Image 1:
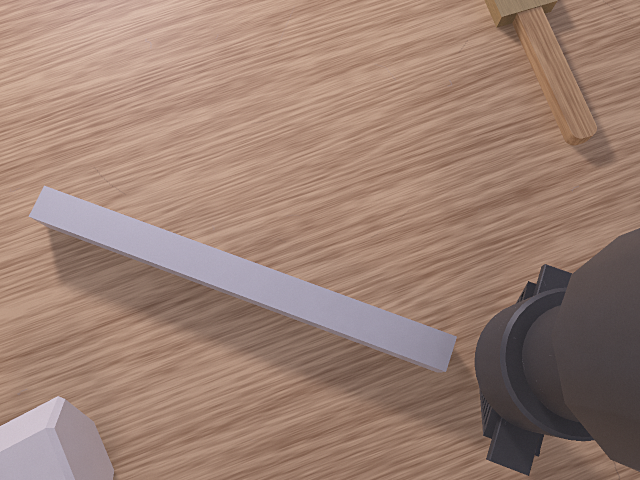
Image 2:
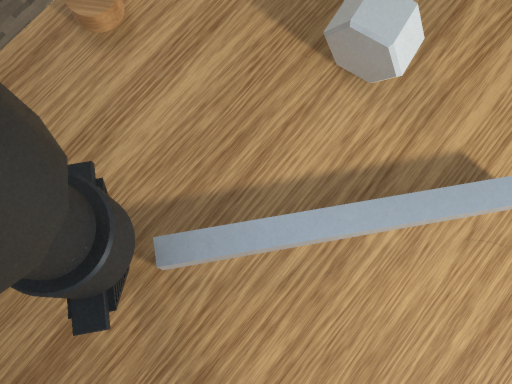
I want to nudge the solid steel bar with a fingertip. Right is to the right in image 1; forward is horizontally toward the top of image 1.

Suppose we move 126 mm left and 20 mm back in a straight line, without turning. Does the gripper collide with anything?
Yes.
